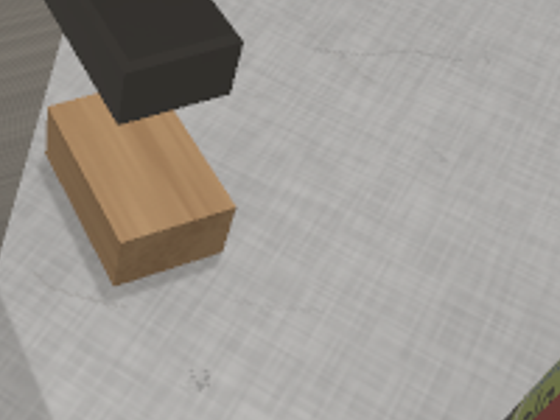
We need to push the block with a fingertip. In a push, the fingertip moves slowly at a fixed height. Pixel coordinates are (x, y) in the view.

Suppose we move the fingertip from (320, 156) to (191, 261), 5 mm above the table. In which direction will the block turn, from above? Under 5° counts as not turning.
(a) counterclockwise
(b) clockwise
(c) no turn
b
